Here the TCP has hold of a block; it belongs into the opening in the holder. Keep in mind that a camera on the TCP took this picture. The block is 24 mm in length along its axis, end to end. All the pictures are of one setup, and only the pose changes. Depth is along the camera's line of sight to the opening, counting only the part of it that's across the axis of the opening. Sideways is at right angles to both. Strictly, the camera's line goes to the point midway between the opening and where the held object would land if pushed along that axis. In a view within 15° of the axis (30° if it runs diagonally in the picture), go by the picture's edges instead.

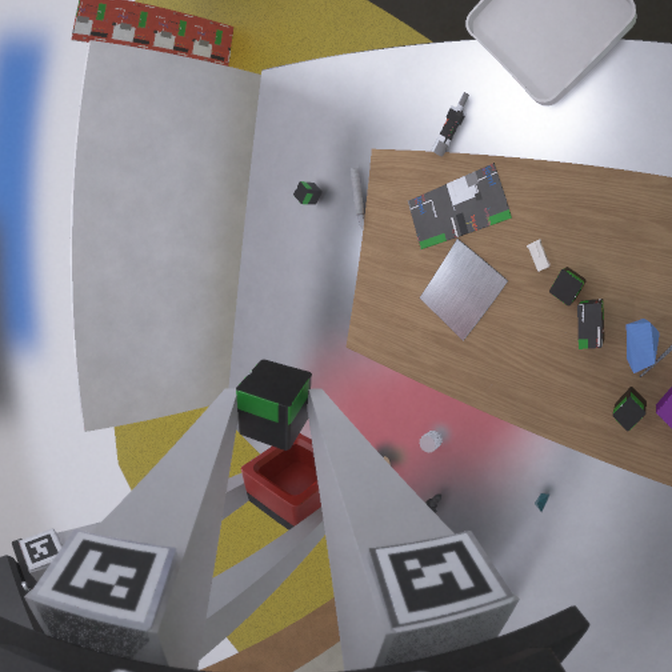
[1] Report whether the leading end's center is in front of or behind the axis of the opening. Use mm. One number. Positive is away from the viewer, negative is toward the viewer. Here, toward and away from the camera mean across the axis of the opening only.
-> +3.9
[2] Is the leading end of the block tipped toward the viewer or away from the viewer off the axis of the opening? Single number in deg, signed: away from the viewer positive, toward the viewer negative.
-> +7
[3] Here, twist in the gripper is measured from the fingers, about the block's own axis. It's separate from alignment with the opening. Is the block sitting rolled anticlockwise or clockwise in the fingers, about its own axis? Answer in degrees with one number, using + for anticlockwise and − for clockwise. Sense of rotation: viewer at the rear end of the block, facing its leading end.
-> -26
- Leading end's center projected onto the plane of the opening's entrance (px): (280, 461)

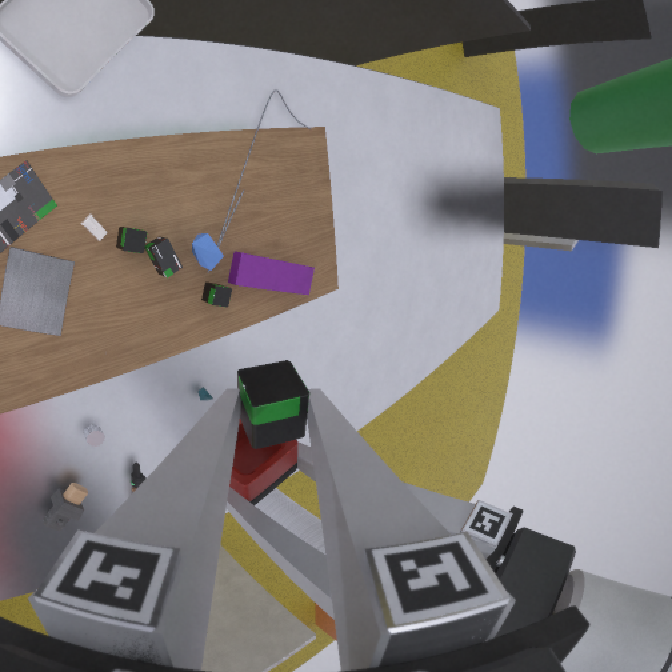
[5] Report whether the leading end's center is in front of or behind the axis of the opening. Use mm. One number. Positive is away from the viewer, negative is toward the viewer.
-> -7.5
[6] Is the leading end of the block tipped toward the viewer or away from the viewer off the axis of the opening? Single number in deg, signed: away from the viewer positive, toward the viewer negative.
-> -2
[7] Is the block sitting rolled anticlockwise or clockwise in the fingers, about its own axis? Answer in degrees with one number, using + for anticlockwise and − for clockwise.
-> +19
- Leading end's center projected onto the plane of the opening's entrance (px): (272, 454)

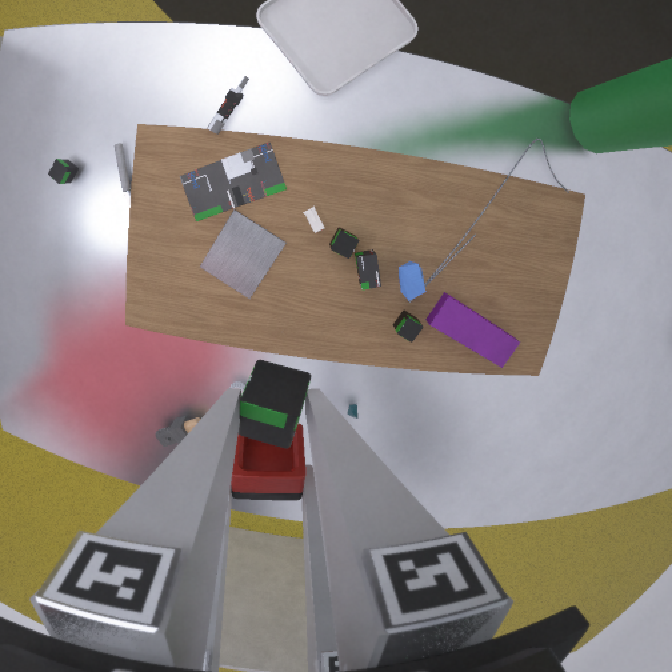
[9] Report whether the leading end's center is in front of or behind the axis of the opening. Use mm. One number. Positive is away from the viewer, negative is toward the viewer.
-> -9.5
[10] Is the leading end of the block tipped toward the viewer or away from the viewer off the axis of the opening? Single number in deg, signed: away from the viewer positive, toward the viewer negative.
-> +9
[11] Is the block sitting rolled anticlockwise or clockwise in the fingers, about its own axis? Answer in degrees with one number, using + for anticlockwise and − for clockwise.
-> -15
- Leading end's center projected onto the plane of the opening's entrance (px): (268, 463)

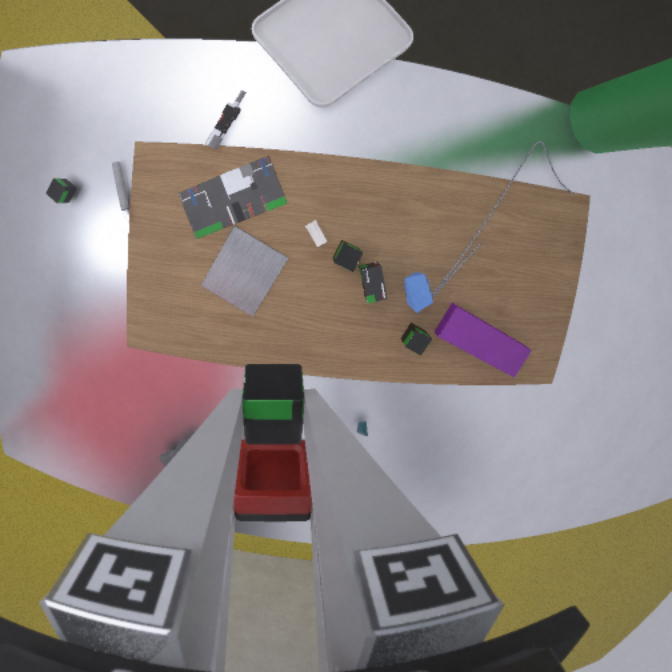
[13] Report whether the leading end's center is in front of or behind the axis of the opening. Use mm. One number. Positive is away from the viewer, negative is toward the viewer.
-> 0.0
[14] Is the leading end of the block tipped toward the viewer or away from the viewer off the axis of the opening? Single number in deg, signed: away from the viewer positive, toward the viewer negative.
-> 0
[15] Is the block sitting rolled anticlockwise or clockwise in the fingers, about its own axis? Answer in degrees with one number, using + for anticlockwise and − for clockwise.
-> 0
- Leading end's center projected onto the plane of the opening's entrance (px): (273, 466)

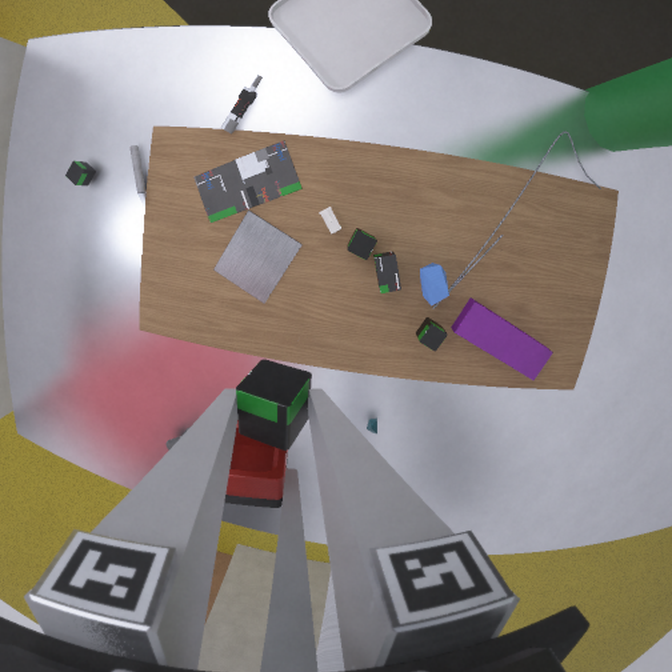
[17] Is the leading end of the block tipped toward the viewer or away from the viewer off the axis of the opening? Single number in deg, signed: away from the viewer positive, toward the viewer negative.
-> 0
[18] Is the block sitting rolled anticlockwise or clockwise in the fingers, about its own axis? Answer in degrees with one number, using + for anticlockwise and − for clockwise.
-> -27
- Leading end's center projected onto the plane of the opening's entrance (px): (274, 444)

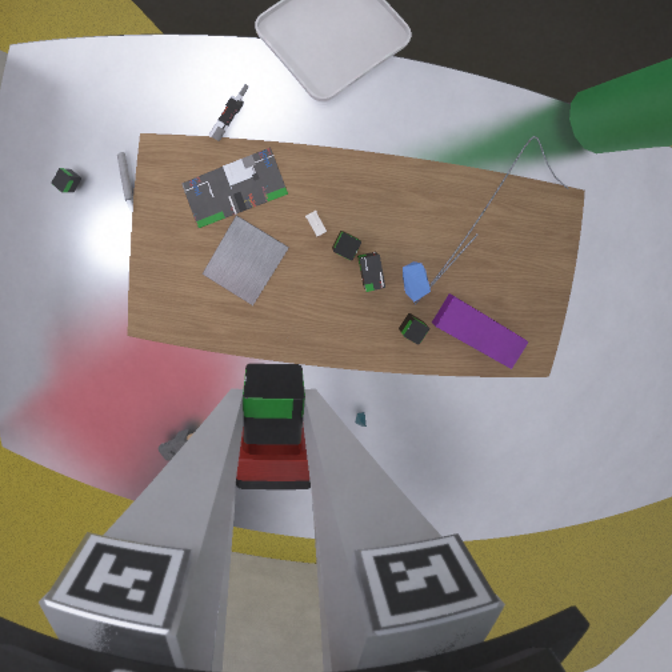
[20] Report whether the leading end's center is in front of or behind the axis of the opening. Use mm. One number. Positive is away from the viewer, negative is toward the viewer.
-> -12.3
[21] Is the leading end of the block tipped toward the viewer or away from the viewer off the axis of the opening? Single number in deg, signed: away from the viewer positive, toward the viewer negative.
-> -1
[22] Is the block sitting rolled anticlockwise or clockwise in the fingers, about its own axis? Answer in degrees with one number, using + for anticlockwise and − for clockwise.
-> 0
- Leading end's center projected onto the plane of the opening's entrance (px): (271, 452)

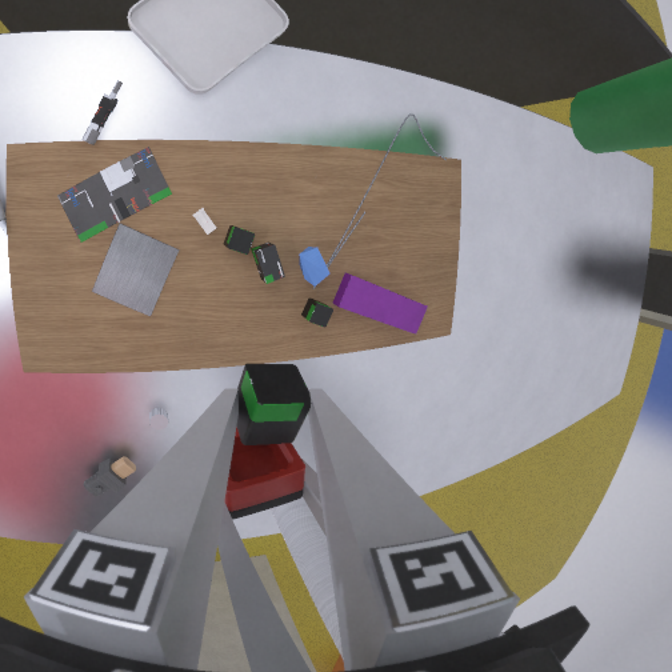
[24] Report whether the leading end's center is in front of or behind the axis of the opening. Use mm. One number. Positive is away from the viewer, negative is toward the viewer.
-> +3.7
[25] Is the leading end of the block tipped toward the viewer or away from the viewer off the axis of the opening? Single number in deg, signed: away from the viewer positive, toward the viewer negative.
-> +3
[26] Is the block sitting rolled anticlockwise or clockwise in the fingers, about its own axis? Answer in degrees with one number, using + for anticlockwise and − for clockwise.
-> +16
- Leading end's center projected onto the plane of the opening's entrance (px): (262, 444)

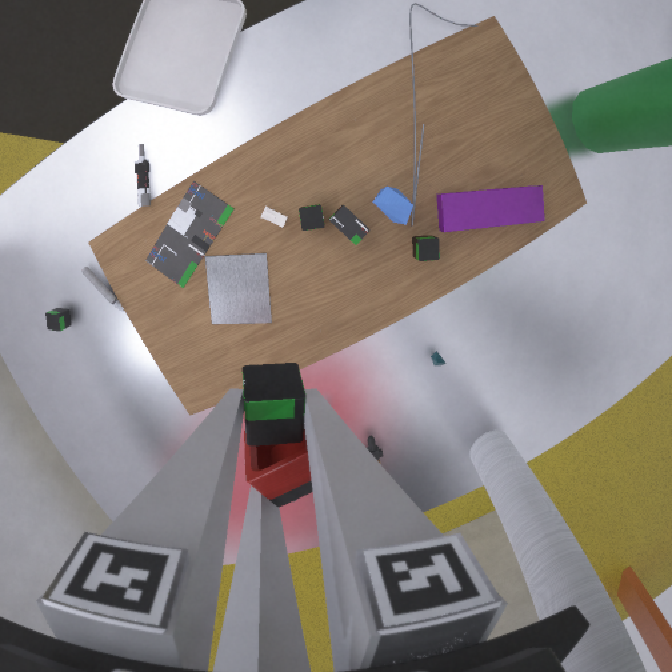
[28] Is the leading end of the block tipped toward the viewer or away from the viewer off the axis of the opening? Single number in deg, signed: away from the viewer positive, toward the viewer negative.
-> +20
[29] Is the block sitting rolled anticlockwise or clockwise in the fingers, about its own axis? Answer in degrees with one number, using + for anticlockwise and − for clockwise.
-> +6
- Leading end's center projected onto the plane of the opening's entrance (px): (281, 434)
